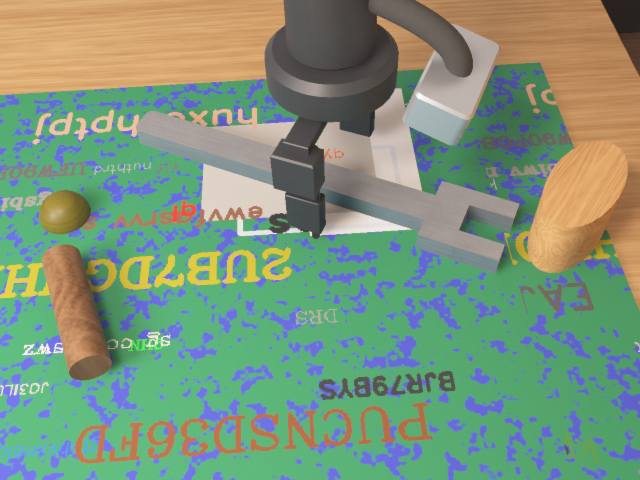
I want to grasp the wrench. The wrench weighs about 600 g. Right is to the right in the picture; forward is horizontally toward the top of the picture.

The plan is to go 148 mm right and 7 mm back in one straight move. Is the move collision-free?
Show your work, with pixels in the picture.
Path of the gripper's tip: [333, 174] to [568, 177]
Height above the table: 8 mm to 8 mm
After 58 mm, a finger hits the wrench at [420, 230].
Answer: No.
